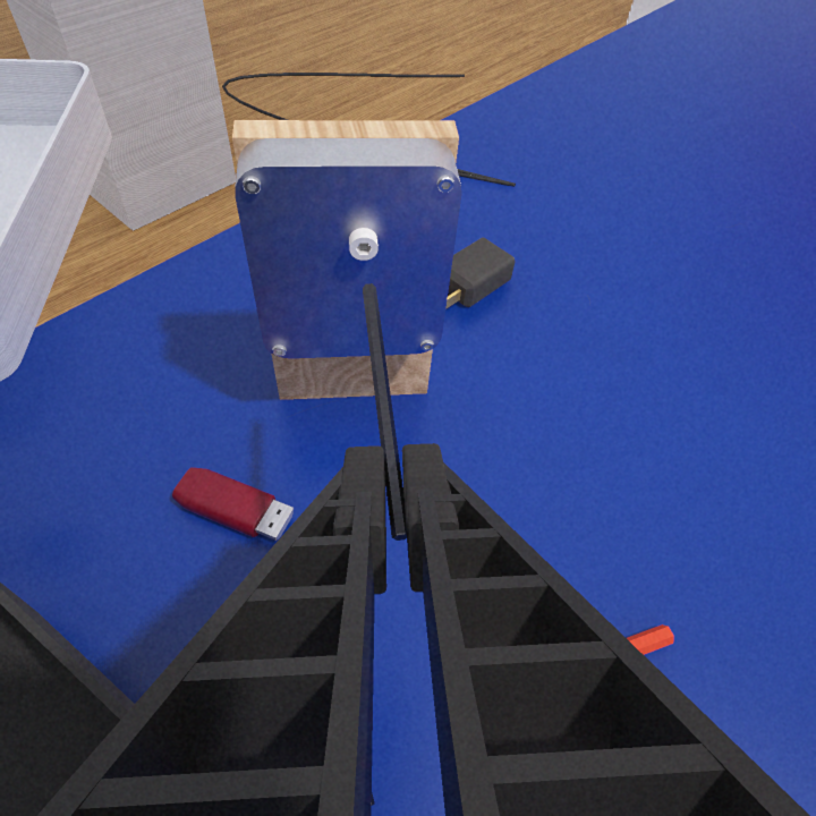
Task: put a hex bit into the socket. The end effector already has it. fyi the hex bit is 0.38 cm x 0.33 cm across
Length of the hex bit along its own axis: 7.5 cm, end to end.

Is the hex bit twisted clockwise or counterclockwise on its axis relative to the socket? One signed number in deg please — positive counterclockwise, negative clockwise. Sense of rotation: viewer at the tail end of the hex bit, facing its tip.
3
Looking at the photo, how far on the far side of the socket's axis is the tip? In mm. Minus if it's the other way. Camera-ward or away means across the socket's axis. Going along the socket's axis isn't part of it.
-9.4
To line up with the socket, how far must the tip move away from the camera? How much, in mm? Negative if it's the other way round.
9.4
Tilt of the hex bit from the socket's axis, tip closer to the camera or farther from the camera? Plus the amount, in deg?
Closer, 2°
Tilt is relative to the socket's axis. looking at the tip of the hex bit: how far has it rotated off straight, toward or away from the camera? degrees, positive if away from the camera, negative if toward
-2°
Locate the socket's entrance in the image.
(363, 249)
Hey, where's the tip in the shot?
(369, 287)
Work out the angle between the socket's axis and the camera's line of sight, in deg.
39°
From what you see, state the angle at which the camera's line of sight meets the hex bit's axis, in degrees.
44°
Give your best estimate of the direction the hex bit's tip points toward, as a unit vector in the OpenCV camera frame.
[-0.13, -0.82, 0.56]
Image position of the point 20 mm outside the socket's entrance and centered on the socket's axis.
(367, 292)
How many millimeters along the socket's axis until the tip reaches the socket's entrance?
28.4 mm
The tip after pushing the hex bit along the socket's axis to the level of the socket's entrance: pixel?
(363, 224)
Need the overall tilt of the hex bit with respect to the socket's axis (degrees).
2°
